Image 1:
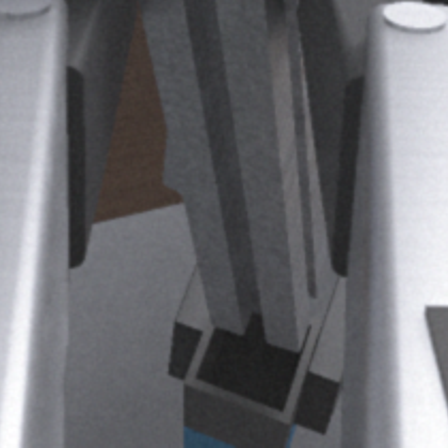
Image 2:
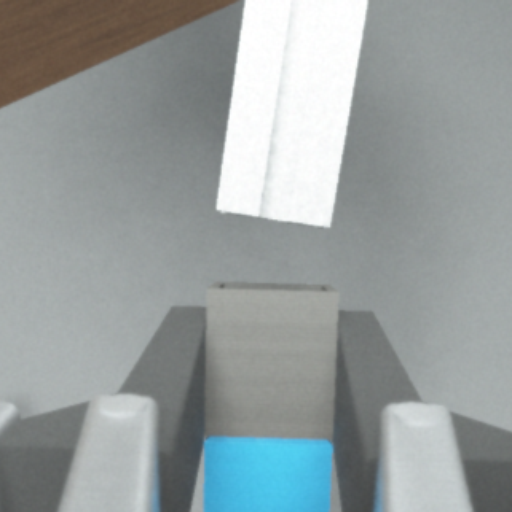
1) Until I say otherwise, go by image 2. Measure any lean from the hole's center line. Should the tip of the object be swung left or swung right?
It should be swung right.
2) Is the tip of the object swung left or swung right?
It's swung left.
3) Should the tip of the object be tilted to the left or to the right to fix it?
The tip should be tilted to the right.
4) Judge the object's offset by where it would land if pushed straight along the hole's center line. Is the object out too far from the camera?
No
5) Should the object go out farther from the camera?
Yes
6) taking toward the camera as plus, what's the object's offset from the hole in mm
+5.7 mm
